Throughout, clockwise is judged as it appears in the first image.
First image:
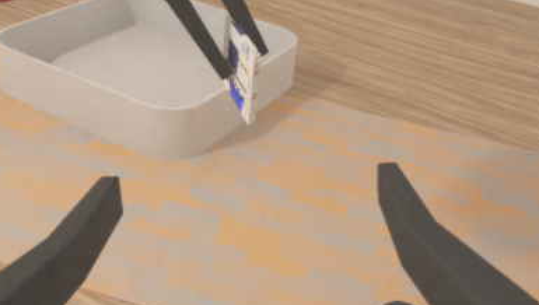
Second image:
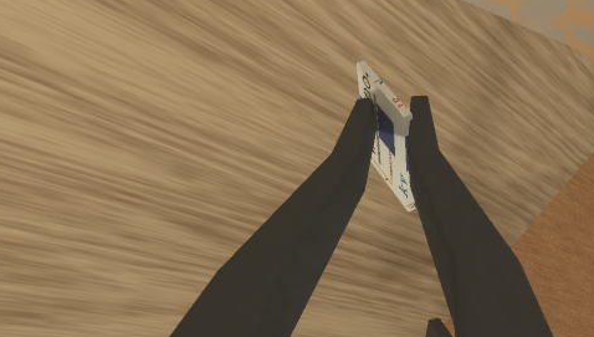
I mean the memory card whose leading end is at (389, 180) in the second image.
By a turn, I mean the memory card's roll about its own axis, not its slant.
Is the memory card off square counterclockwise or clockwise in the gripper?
Clockwise
